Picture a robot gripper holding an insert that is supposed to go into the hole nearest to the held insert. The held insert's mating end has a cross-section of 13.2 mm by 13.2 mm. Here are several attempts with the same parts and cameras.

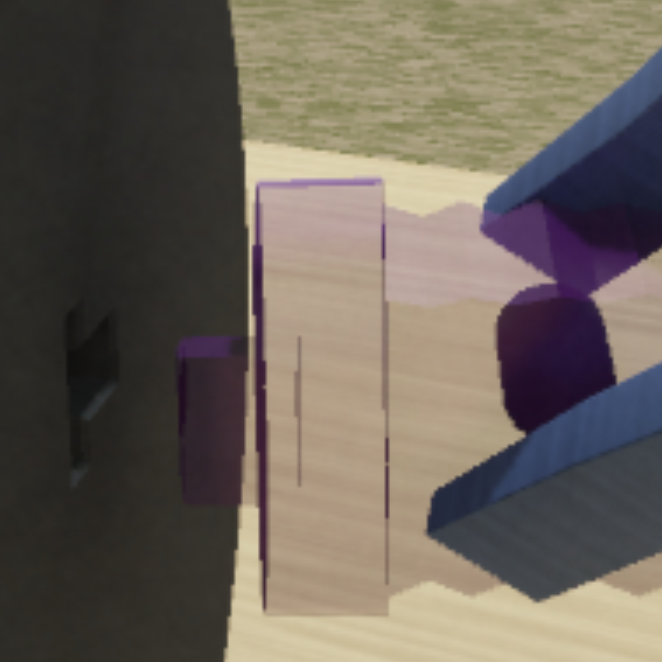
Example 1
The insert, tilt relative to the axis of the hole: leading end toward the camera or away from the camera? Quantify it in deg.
toward, 10.8°

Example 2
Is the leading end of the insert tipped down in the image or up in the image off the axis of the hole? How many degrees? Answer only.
down, 4.3°

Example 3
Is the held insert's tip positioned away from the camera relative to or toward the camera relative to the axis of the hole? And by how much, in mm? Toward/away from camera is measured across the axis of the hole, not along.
away, 0.2 mm

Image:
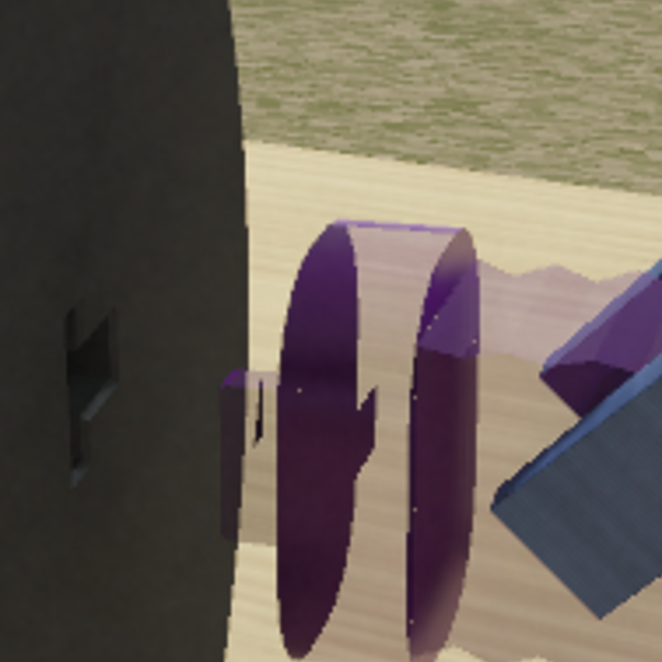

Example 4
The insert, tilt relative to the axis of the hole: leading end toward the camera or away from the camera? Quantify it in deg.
away, 1.7°

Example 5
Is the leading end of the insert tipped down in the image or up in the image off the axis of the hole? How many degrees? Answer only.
up, 2.0°

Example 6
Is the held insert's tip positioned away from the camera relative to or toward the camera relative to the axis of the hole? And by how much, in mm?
toward, 2.0 mm
